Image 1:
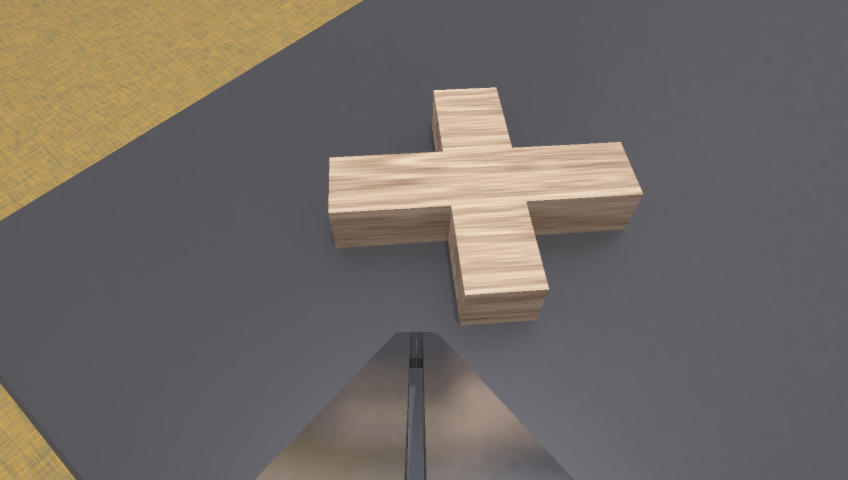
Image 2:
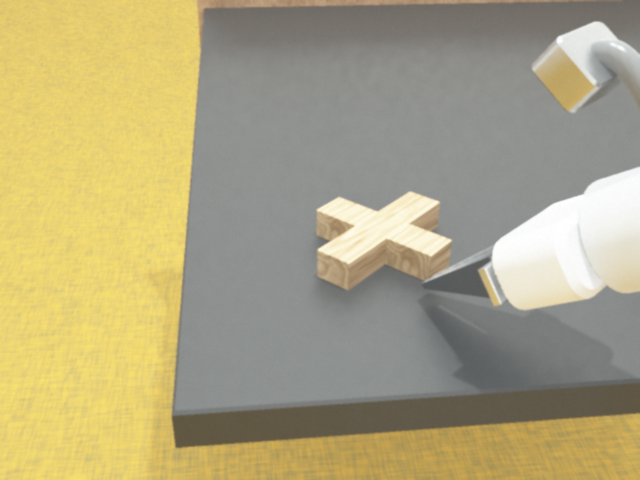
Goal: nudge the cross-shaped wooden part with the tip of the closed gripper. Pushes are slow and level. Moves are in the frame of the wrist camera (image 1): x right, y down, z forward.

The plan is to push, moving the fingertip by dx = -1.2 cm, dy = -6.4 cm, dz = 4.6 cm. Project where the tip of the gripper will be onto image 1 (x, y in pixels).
(390, 165)

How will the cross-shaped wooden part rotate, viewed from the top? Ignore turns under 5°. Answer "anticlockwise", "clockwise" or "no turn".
clockwise

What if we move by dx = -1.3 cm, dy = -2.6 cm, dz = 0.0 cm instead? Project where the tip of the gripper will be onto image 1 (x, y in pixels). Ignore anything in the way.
(377, 259)

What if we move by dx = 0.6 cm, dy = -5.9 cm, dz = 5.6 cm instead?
(431, 181)

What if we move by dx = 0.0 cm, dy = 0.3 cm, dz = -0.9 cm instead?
(416, 350)

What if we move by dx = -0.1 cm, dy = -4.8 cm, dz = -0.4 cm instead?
(413, 193)

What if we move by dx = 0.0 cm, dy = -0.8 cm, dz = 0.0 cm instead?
(416, 311)
